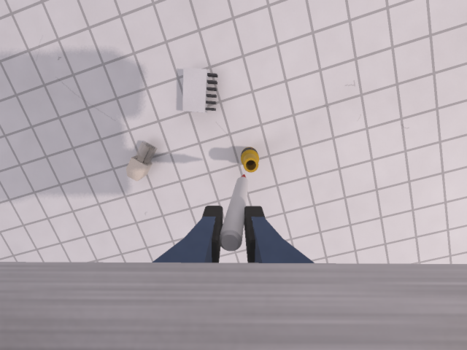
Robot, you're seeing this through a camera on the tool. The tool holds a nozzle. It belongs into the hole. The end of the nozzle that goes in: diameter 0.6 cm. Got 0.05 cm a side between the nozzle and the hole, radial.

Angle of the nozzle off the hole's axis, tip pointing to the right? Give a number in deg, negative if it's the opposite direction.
+3

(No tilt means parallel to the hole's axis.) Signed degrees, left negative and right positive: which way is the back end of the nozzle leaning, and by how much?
-3°

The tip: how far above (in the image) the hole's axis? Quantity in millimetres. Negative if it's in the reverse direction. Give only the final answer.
-5.0

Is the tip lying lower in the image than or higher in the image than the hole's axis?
Lower

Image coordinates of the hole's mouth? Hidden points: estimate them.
[250, 165]

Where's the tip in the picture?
[244, 175]

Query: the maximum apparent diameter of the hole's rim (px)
10

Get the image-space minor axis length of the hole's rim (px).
10

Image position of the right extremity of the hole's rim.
[256, 165]

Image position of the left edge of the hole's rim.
[245, 165]

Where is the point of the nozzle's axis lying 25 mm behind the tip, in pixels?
[241, 185]

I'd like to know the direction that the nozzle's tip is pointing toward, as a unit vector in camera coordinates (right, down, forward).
[0.09, -0.23, 0.97]

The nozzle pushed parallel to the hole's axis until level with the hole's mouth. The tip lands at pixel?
[243, 172]

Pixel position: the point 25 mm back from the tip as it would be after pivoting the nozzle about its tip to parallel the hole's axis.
[244, 186]
